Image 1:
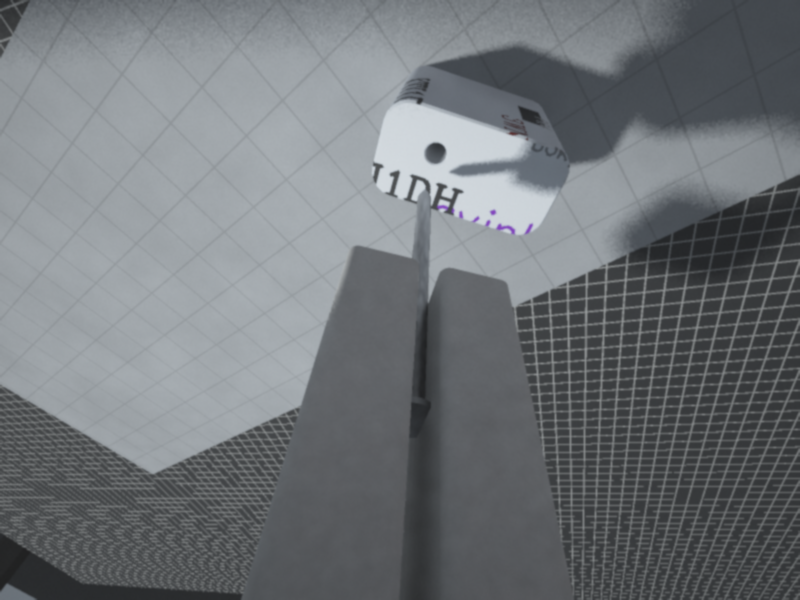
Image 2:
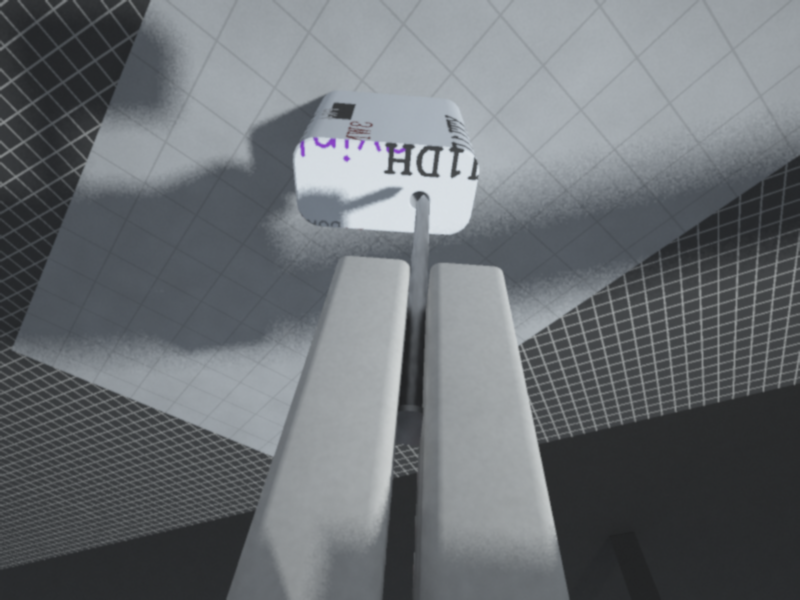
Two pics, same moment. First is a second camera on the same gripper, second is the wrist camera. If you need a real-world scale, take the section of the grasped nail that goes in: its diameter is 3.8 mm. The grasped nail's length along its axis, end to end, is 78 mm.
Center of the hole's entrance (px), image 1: (435, 153)
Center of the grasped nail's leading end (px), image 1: (424, 189)
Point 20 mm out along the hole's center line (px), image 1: (430, 179)
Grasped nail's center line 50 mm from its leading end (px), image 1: (418, 299)
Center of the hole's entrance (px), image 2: (419, 200)
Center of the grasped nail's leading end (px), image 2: (423, 195)
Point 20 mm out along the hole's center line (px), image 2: (421, 233)
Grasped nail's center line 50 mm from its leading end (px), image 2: (416, 307)
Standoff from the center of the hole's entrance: 10.9 mm
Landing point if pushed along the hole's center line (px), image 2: (422, 180)
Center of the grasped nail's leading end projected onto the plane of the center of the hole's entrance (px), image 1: (427, 175)
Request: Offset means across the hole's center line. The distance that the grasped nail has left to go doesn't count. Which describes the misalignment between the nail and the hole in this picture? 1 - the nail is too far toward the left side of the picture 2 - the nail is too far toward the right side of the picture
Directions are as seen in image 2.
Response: 2
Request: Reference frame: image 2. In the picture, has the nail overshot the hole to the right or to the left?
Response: It has overshot to the right.
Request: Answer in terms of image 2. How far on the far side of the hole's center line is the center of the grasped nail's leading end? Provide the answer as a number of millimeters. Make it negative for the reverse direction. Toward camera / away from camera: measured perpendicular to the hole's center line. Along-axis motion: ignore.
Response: -6.8
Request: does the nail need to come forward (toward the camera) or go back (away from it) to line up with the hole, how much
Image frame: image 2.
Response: back, 6.8 mm
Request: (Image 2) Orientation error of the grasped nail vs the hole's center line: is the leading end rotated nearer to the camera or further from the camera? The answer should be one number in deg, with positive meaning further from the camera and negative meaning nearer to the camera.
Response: 1
